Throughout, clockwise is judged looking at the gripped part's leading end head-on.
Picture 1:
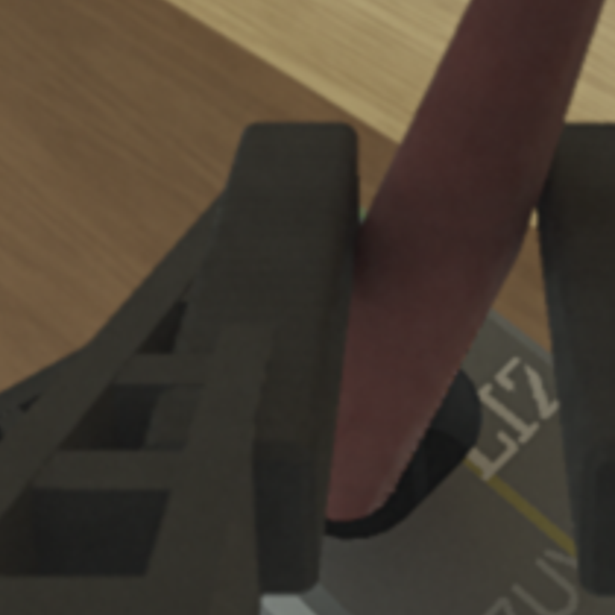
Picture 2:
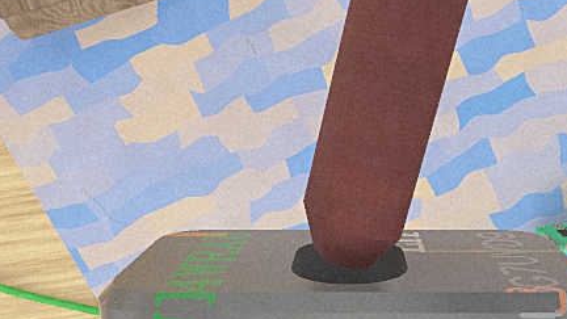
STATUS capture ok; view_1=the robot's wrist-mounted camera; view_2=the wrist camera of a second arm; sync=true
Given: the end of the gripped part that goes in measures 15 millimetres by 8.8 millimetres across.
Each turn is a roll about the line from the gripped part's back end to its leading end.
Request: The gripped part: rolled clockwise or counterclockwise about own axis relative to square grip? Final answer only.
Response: Counterclockwise
